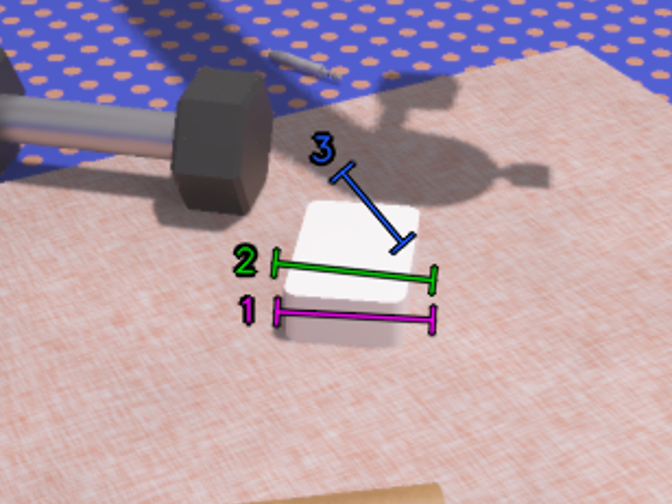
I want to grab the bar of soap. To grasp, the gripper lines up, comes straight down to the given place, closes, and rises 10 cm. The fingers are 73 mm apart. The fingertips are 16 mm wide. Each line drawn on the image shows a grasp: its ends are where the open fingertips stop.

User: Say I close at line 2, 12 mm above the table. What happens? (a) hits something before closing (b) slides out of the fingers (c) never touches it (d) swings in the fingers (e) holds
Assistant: e
